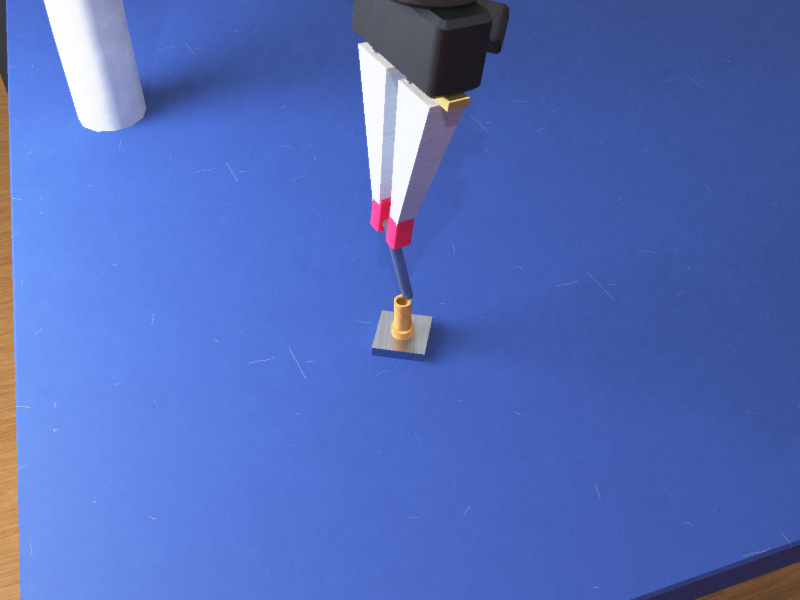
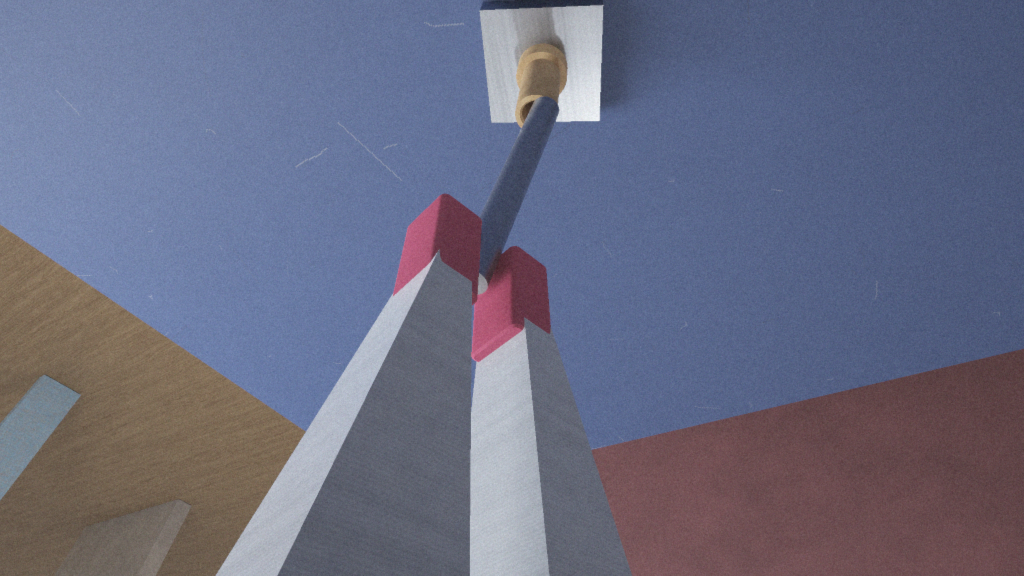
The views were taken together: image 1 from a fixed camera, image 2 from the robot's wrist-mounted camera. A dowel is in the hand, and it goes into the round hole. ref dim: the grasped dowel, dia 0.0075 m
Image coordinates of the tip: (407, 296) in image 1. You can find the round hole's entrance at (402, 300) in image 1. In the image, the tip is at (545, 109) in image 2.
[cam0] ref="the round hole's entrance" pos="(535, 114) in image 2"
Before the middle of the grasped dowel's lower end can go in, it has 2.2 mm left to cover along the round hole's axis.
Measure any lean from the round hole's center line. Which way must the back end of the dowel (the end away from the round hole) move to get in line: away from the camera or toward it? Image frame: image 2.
Toward it
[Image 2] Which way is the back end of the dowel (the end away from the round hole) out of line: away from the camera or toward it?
Away from the camera
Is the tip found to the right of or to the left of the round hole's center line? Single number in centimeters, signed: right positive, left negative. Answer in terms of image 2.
0.25
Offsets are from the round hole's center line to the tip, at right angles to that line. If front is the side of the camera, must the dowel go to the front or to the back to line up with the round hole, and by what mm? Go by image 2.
To the back, 3.3 mm.
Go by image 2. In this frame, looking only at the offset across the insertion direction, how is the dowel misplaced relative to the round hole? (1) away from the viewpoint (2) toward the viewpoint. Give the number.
2
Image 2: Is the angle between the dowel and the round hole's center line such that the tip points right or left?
Right
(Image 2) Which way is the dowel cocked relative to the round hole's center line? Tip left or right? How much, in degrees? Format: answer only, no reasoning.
9° right
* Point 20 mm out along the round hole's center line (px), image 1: (402, 279)
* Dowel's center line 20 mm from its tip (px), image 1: (402, 275)
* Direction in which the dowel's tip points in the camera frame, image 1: [0.18, 0.69, 0.71]
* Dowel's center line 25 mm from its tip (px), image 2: (522, 161)
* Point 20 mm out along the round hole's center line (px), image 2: (530, 152)
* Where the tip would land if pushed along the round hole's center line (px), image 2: (546, 105)
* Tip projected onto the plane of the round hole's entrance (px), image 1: (407, 298)
